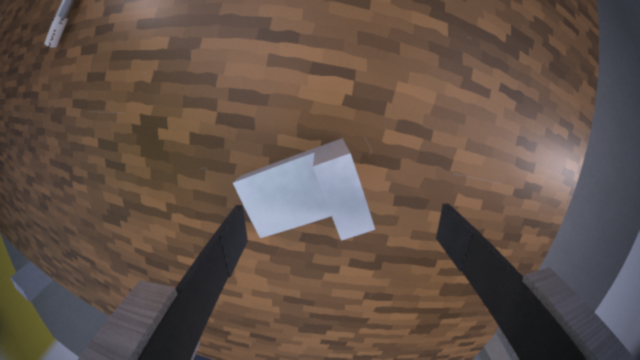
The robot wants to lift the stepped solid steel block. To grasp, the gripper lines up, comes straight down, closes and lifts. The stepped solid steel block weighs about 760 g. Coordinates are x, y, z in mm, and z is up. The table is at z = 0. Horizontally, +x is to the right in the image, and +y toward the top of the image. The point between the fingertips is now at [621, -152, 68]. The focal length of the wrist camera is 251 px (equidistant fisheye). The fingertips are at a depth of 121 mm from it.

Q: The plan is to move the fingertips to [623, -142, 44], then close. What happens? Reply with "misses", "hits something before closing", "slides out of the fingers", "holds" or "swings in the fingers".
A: holds

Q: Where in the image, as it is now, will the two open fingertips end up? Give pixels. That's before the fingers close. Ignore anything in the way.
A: [257, 188] and [427, 188]

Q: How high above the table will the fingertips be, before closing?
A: 44 mm

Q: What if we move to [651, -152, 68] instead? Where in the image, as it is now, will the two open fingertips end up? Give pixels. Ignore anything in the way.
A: [302, 225] and [482, 218]

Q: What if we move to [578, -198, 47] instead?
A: [204, 264] and [349, 270]

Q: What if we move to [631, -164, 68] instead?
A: [265, 244] and [449, 239]

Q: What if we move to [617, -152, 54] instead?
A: [245, 211] and [422, 210]

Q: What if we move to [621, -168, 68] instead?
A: [249, 249] and [433, 246]

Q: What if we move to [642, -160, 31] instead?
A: [293, 207] and [441, 205]

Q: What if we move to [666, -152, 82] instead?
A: [335, 240] and [514, 227]
